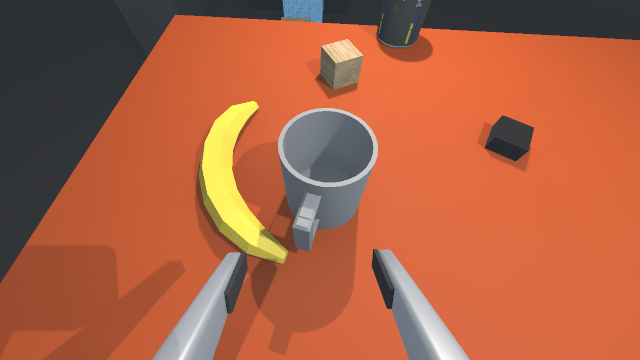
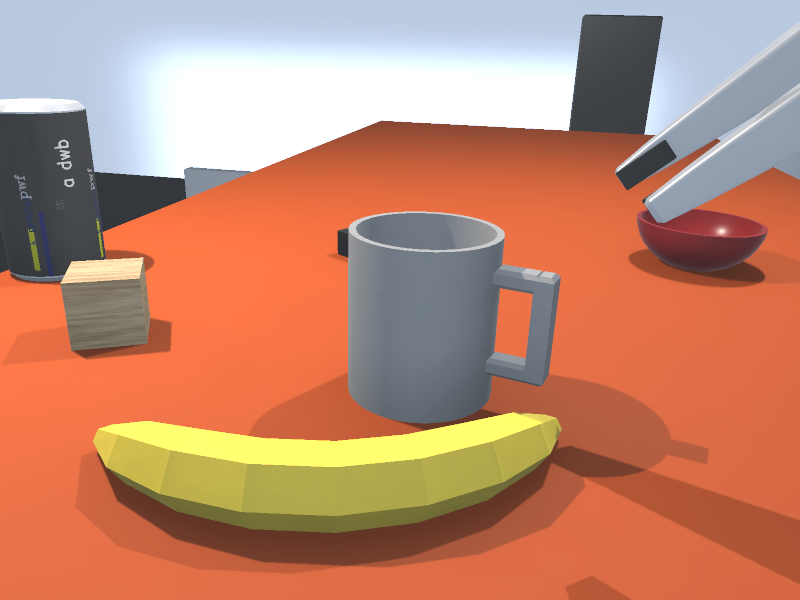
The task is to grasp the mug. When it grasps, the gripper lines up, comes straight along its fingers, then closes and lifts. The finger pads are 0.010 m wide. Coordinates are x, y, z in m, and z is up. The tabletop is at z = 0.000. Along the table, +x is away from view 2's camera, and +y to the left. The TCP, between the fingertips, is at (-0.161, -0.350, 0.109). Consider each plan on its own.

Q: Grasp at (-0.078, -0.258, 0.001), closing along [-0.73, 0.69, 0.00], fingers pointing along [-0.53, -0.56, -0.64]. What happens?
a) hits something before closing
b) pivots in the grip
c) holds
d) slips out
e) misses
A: a

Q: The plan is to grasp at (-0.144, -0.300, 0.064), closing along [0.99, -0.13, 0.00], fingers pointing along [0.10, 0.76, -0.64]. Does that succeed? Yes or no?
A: Yes

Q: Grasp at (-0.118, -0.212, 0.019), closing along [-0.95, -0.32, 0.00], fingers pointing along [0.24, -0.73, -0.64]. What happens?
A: The fingers miss it, and close on air.

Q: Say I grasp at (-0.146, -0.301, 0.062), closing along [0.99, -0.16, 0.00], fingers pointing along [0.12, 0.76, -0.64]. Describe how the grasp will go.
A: It's held firmly, and lifts cleanly.

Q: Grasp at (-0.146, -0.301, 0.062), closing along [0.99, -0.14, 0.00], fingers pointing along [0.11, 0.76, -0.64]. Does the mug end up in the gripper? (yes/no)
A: yes

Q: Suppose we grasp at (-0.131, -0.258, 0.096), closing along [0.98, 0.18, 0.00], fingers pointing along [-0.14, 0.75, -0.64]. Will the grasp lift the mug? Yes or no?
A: No

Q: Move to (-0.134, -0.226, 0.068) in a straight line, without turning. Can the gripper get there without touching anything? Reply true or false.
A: false

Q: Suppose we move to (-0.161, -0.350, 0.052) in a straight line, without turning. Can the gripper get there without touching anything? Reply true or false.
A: true

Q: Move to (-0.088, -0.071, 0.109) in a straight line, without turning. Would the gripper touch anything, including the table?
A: No

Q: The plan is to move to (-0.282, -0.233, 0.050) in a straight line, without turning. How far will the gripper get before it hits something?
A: All the way

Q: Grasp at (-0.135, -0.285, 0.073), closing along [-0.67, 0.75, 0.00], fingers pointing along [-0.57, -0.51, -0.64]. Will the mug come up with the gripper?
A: Yes

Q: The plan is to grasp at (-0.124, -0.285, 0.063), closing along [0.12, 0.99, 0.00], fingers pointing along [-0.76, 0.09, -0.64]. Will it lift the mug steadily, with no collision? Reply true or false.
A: false
